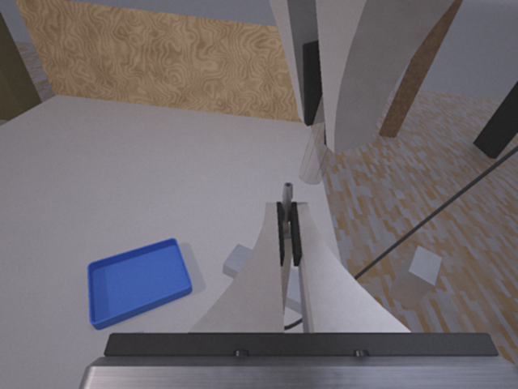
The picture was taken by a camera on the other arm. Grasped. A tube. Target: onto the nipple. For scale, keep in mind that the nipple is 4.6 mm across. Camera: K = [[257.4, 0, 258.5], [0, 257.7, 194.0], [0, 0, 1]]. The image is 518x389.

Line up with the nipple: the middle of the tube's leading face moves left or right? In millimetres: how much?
8.2 mm left
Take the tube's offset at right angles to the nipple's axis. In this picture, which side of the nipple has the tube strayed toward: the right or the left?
It has strayed toward the right.
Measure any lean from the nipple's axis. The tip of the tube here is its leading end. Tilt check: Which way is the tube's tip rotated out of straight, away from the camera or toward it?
The tip is rotated 8.9° away from the camera.
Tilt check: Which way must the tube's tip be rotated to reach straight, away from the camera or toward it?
The tip must be rotated 8.9° toward the camera.
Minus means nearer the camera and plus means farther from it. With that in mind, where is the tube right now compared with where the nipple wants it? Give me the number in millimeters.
+3.6 mm
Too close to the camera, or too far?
Too far.
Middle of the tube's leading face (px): (310, 176)
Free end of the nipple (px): (288, 184)
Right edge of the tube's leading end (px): (322, 178)
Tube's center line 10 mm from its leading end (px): (316, 157)
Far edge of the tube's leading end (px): (311, 167)
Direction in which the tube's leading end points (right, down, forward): [-0.10, 0.63, 0.77]
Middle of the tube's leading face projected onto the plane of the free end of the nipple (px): (309, 181)
